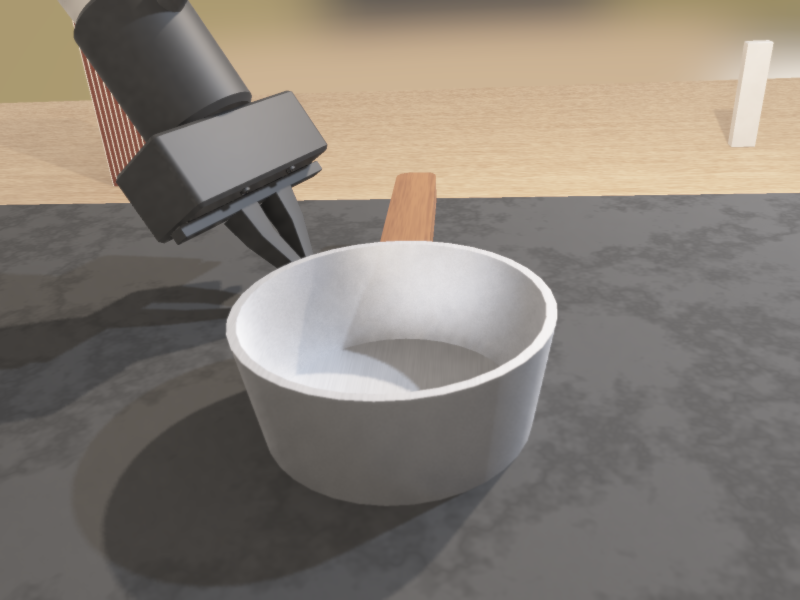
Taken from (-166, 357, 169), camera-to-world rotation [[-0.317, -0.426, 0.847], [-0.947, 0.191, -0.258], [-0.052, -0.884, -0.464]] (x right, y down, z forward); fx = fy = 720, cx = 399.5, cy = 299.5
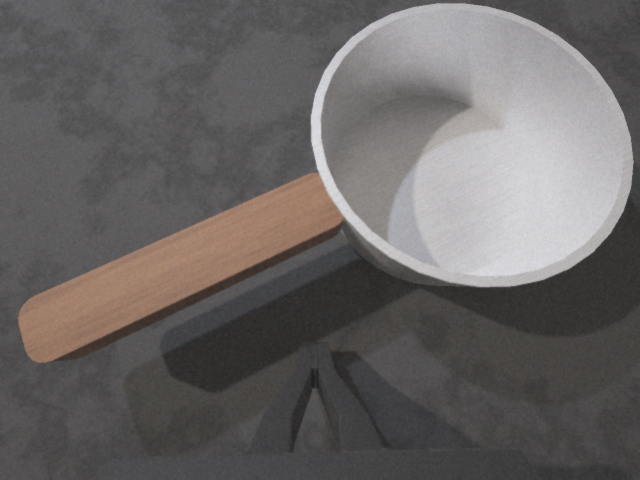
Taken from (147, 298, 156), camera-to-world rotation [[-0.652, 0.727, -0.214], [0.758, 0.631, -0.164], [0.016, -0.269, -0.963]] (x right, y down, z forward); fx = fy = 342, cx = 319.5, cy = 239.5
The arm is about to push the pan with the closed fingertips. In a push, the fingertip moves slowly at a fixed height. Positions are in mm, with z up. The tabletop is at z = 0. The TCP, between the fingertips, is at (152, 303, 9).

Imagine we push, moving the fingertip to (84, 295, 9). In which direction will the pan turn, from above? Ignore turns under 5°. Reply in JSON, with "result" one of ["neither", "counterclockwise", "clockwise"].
{"result": "neither"}
